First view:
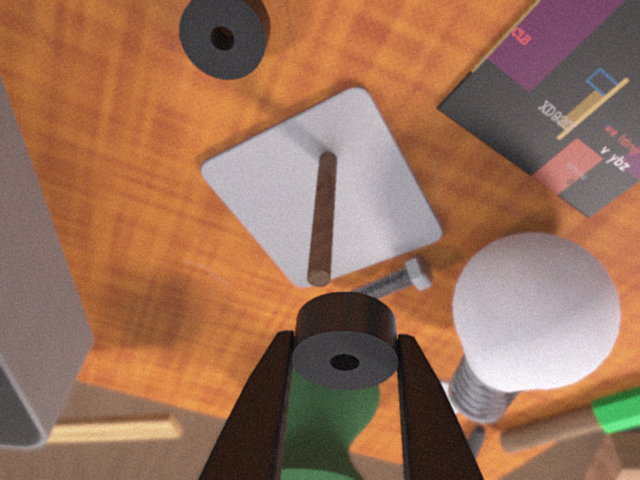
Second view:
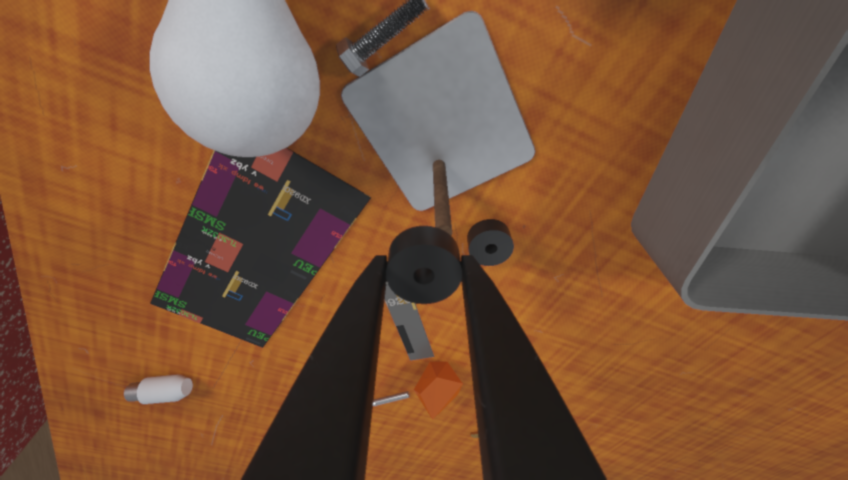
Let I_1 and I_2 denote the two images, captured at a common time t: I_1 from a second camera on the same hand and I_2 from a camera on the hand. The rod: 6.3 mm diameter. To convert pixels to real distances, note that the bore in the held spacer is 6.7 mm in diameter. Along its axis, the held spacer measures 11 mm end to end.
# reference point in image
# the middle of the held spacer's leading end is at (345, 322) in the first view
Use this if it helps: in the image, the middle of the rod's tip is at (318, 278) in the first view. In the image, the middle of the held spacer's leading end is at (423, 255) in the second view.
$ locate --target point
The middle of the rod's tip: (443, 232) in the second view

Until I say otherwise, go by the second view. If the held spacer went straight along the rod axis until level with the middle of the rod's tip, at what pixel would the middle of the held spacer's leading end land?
(423, 231)
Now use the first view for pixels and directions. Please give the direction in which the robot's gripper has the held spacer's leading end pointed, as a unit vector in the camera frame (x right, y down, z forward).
[0.06, -0.70, 0.71]
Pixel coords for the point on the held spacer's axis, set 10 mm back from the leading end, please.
(344, 358)
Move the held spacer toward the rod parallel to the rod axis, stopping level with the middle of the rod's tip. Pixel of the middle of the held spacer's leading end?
(346, 280)
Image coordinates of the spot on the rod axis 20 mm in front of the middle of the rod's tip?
(313, 341)
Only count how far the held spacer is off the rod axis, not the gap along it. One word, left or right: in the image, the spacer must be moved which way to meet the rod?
left
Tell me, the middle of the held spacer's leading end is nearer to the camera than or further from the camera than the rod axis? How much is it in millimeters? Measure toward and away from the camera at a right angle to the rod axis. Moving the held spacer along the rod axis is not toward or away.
0.2 mm further
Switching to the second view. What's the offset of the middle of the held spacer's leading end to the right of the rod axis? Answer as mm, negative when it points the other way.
-7.2
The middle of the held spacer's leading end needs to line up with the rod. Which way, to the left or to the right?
Right
